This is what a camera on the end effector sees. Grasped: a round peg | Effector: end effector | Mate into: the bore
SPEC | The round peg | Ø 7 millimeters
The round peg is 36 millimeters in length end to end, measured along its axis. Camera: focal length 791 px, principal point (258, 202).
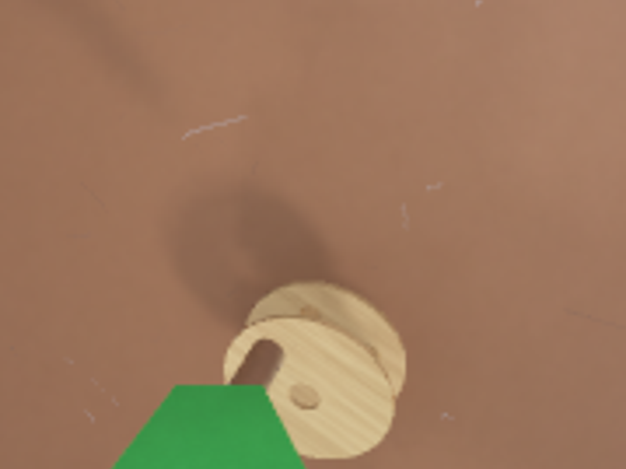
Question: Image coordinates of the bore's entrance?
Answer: (304, 396)

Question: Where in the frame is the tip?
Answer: (269, 352)

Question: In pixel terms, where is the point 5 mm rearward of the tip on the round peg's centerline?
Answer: (259, 369)

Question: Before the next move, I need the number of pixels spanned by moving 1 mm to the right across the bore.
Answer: 4.6

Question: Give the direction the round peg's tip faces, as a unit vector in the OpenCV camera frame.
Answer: [0.39, -0.49, 0.78]

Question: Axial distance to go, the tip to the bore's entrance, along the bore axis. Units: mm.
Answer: 12 mm

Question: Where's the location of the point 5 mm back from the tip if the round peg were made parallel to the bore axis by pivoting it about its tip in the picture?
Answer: (260, 368)

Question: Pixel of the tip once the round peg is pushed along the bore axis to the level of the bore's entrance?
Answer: (287, 318)

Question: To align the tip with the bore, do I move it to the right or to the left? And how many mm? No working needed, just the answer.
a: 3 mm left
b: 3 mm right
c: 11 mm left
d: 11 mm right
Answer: d

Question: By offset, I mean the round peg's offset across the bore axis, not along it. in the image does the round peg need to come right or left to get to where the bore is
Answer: right

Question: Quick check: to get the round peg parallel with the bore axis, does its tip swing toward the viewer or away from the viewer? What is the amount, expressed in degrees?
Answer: Hard to tell from this view: somewhere between 16° toward and 12° away. I'd look again from closer, or from another side.

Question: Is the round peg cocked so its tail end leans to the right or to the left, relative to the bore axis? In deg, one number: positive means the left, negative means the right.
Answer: 2

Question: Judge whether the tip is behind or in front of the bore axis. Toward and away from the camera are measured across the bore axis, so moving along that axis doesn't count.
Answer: in front
